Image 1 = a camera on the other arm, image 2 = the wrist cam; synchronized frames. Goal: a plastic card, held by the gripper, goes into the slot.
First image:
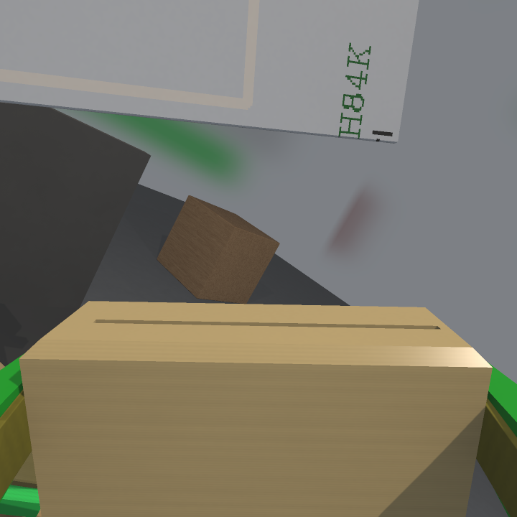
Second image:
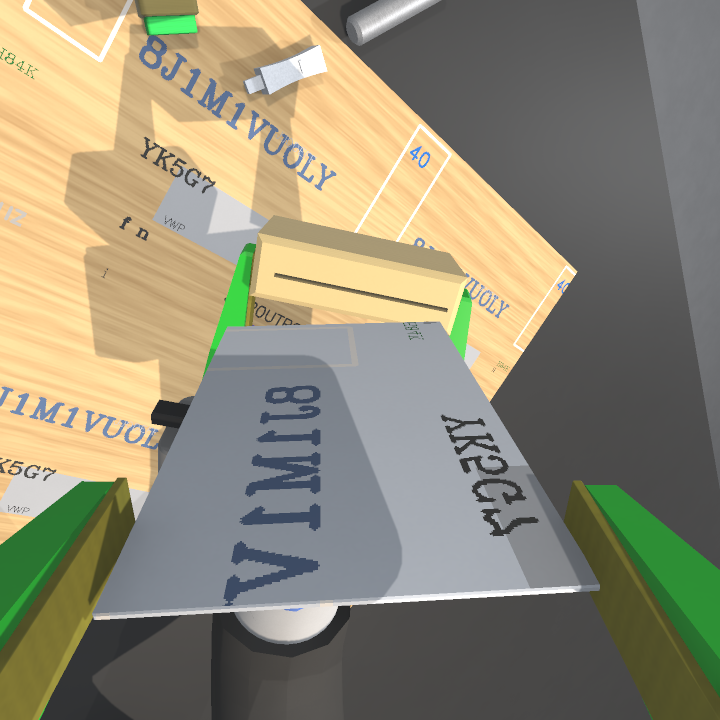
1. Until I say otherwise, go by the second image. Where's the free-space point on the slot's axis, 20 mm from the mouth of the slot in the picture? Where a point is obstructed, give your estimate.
[363, 314]
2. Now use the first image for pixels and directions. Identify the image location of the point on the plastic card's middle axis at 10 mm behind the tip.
[222, 44]
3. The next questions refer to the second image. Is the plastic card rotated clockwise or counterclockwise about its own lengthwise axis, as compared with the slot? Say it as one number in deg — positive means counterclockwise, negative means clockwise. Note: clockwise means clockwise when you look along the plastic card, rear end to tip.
12
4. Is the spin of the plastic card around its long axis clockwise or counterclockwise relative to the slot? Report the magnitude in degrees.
counterclockwise, 12°
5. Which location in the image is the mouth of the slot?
[362, 292]
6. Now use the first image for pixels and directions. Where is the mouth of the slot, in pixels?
[266, 324]
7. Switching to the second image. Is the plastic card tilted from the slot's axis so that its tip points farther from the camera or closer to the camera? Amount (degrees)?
0°
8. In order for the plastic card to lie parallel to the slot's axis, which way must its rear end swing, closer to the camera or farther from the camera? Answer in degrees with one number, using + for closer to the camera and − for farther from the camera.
0
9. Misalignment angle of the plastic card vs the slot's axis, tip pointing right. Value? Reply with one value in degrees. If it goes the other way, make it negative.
-3
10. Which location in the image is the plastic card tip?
[334, 325]
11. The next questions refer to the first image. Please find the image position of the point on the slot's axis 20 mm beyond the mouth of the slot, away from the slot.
[270, 196]
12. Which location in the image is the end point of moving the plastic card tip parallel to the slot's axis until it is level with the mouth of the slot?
[219, 326]
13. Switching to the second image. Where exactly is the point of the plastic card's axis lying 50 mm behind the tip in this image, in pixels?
[342, 426]
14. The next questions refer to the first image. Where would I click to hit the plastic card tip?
[218, 124]
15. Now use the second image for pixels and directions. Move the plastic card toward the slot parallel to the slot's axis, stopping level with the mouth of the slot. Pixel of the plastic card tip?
[338, 291]
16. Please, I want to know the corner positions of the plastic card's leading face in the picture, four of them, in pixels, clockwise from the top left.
[233, 326], [434, 321], [434, 324], [233, 329]
